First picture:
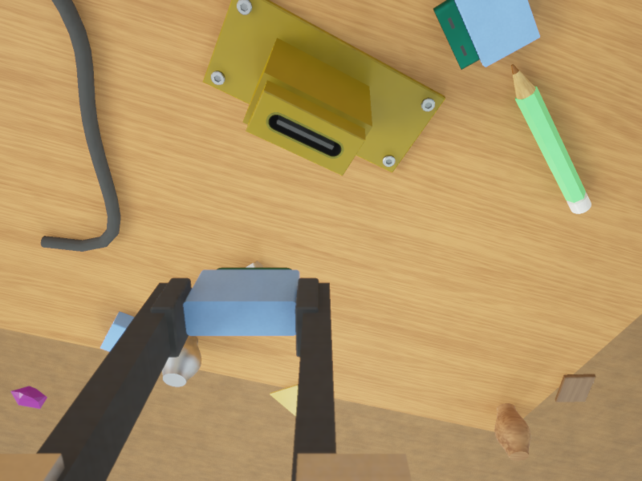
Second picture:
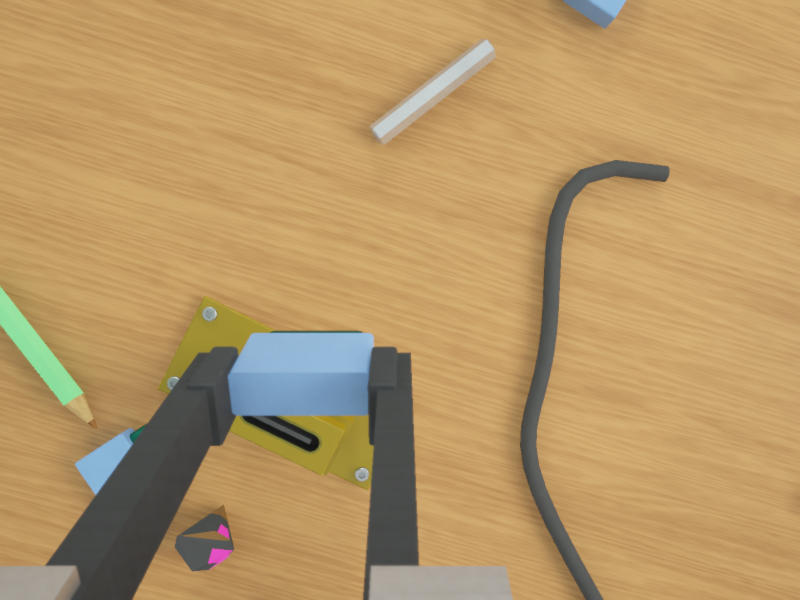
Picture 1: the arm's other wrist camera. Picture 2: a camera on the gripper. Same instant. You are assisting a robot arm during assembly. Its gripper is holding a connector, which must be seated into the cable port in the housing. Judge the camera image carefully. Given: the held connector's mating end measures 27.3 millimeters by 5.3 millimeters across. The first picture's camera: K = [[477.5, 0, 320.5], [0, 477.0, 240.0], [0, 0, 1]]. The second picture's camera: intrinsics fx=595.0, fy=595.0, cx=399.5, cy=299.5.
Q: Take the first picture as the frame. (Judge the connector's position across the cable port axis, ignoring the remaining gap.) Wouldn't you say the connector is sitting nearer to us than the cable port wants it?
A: No
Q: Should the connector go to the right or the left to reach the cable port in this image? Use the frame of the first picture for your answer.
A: The right
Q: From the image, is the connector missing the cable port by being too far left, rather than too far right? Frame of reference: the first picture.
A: Yes
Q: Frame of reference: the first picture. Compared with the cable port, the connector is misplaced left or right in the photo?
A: Left
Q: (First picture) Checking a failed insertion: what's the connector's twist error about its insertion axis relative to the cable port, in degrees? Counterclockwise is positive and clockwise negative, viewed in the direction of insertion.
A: 27°
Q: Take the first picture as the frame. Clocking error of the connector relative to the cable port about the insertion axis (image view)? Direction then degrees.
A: CCW 27 deg
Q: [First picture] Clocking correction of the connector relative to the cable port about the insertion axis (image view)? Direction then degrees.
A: CW 27 deg
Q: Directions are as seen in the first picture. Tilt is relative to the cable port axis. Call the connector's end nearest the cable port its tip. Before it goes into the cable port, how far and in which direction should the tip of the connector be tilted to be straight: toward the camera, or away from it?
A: 19° toward the camera
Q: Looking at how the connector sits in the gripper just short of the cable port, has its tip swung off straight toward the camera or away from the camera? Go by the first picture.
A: Its tip has swung 19° away from the camera.
